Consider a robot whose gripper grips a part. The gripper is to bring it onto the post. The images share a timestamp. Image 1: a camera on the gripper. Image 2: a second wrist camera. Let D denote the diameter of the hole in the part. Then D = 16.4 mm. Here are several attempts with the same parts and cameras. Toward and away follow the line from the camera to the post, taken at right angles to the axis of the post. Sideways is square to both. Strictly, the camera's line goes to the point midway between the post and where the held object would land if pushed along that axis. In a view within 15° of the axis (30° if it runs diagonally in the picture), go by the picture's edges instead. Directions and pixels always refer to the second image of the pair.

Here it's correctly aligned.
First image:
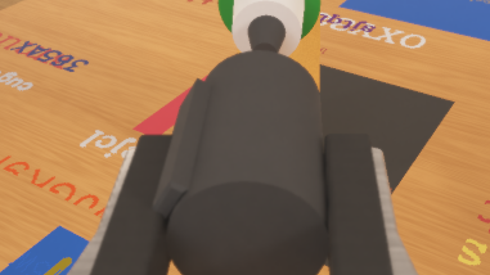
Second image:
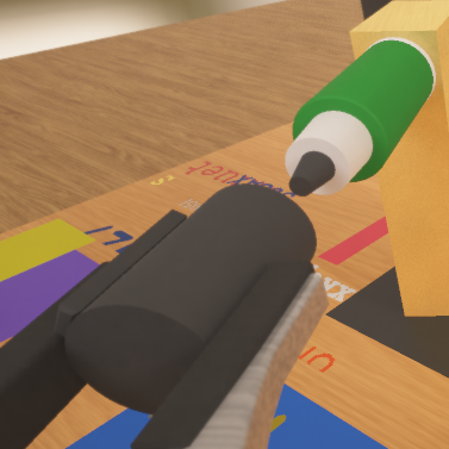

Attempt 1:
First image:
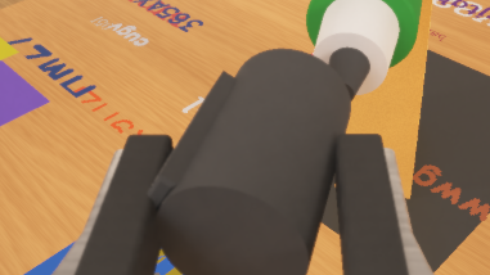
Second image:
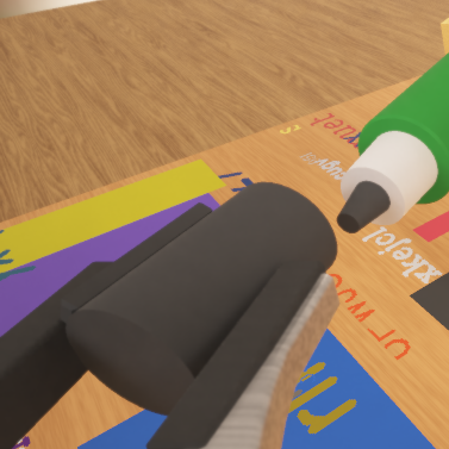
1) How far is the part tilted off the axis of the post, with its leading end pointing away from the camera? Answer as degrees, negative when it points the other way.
+1

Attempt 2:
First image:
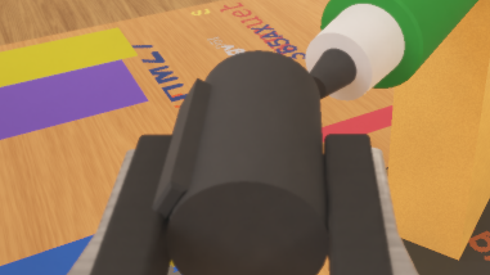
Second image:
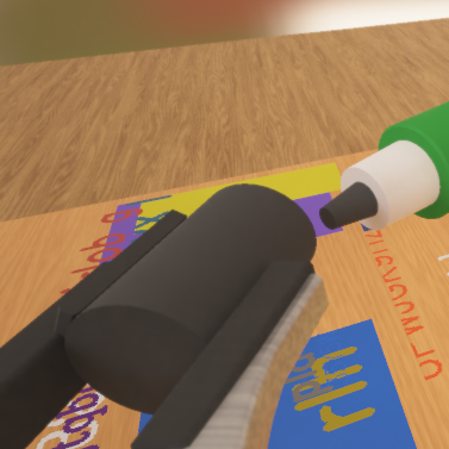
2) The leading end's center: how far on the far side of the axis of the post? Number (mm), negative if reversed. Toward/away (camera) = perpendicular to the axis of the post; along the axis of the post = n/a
+3.2
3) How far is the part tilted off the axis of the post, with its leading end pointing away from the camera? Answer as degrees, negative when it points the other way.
+26
